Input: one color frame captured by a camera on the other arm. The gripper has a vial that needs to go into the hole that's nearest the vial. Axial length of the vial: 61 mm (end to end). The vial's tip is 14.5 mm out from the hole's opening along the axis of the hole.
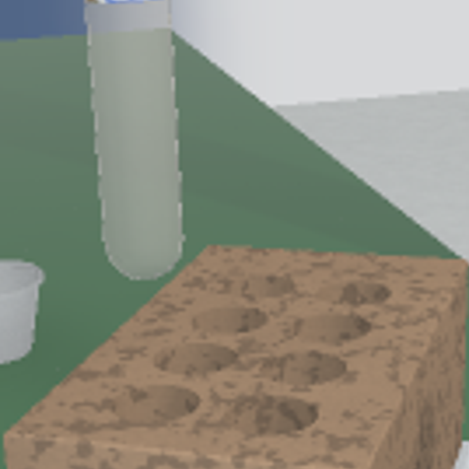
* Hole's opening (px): [155, 403]
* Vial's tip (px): [146, 277]
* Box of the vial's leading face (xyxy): [128, 271, 163, 282]
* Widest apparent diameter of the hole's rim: 91 px
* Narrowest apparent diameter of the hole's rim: 37 px
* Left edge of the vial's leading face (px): [128, 278]
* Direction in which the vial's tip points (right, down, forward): [0.05, 0.92, 0.39]
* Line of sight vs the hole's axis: 66°
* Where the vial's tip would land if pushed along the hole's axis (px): [154, 394]
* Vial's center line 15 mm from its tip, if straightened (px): [137, 145]
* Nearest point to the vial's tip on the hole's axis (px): [146, 283]
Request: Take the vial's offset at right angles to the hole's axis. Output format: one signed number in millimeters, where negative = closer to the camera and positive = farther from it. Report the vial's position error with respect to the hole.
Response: 2.4
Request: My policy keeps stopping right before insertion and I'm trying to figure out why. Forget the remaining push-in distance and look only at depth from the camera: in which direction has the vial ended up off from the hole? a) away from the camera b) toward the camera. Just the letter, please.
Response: a
